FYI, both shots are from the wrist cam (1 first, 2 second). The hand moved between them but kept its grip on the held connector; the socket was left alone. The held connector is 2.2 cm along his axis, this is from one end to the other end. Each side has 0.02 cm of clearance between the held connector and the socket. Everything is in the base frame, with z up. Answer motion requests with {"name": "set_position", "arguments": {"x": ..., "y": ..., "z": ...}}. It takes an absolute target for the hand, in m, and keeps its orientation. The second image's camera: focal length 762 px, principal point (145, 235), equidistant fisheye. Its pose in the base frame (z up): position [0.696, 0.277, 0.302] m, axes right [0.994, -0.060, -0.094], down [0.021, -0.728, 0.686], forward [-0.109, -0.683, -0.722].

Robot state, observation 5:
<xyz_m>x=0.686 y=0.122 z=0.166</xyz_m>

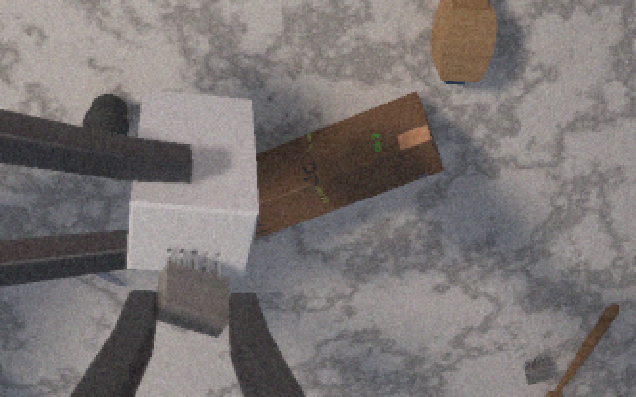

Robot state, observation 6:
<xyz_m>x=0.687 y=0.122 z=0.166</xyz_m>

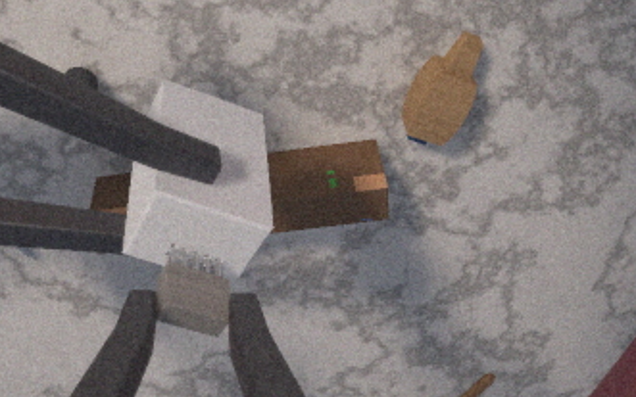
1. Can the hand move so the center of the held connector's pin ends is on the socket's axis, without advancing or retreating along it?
{"name": "set_position", "arguments": {"x": 0.687, "y": 0.122, "z": 0.166}}

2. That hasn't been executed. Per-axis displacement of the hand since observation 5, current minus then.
x=0.001 y=0.000 z=0.000
